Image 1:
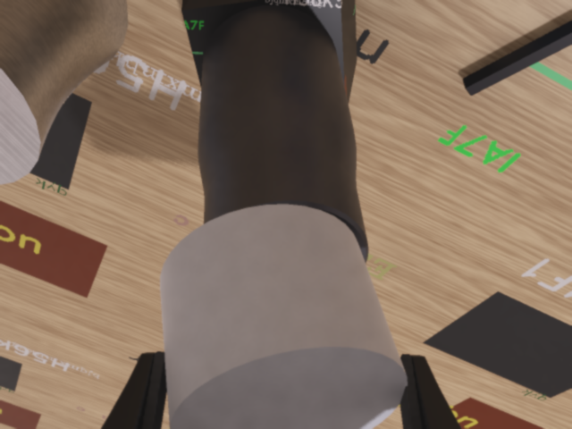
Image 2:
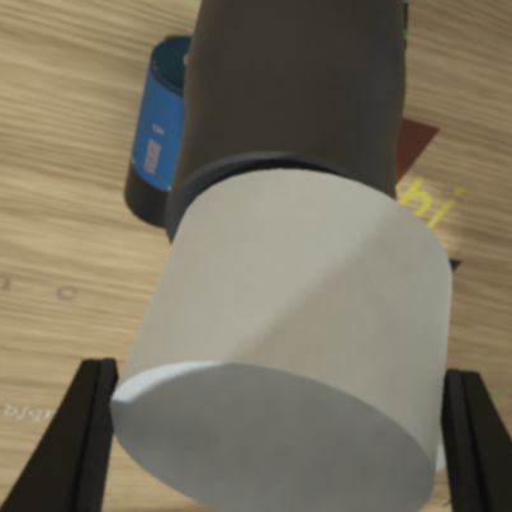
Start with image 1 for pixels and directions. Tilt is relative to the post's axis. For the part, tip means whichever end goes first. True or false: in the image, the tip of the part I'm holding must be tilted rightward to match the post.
True

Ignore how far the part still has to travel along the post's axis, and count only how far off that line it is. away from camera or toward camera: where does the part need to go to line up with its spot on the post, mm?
away from camera, 1 mm

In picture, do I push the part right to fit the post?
Yes

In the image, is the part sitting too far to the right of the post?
No

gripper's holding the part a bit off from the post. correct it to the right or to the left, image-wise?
to the right
